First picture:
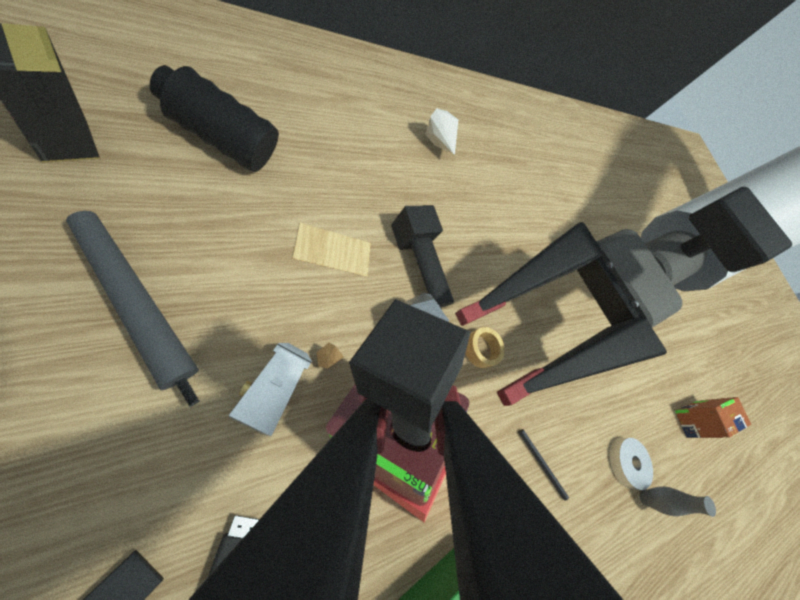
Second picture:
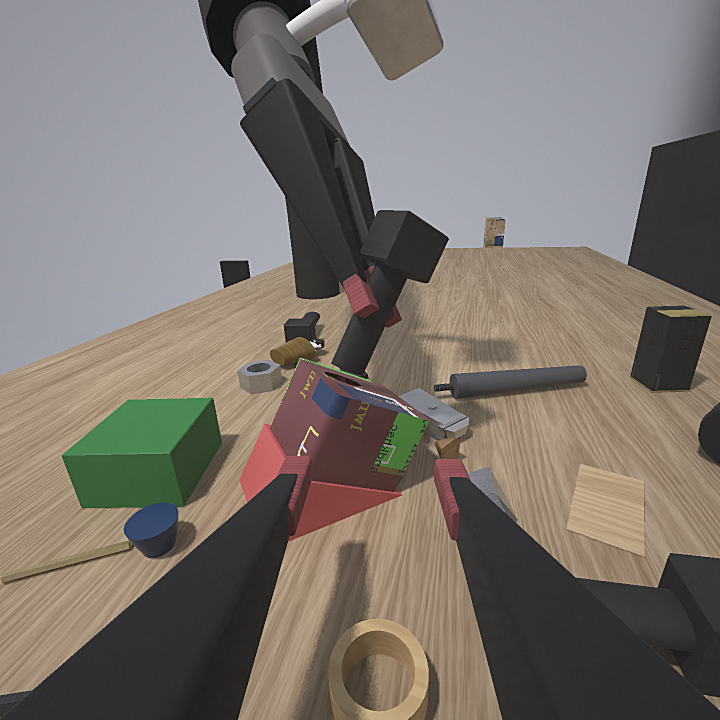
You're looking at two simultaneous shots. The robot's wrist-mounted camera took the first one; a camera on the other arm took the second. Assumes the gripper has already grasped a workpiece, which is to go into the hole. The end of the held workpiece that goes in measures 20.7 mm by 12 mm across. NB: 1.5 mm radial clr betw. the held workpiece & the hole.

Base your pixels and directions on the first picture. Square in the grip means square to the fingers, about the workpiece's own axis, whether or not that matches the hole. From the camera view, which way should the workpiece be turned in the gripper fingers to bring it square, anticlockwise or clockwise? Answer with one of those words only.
anticlockwise
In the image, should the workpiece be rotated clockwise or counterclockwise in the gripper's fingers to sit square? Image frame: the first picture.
counterclockwise
